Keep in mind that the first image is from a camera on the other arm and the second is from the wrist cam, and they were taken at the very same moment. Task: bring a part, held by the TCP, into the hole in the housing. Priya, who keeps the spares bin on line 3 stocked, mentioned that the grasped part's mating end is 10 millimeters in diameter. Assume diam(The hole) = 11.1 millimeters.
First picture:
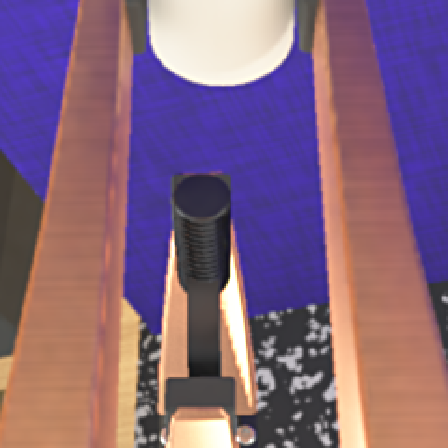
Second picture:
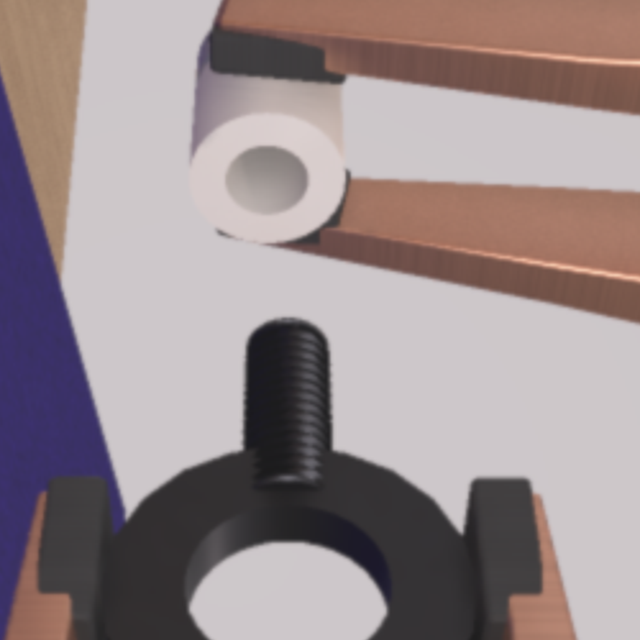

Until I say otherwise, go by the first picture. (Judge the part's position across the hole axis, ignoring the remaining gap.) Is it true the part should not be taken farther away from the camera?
No

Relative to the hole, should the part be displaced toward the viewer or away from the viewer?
Away from the viewer
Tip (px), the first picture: [201, 195]
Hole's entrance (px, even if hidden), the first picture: [221, 31]
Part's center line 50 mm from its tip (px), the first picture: [206, 347]
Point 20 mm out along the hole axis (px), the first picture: [222, 120]
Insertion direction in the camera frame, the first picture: [-0.01, -0.76, -0.65]
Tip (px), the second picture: [287, 347]
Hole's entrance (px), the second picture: [266, 180]
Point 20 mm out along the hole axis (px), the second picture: [265, 279]
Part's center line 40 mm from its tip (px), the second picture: [287, 629]
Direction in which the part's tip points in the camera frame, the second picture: [0.02, -0.77, 0.64]
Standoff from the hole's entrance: 36.2 mm
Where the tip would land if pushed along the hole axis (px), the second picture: [287, 158]
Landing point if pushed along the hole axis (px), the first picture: [197, 45]
